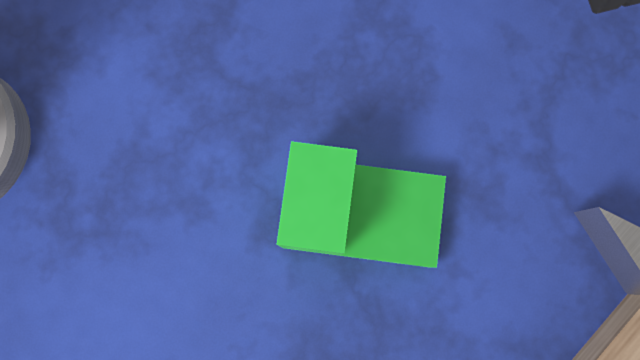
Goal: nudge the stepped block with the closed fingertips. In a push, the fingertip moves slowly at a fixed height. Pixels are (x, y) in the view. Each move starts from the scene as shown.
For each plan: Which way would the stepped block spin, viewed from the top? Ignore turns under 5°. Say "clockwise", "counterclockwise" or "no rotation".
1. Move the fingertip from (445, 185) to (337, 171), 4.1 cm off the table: counterclockwise
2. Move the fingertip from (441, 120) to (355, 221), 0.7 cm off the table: clockwise
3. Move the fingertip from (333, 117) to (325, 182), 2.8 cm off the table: counterclockwise
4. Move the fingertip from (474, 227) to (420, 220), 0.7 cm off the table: no rotation
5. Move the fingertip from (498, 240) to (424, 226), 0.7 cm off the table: no rotation
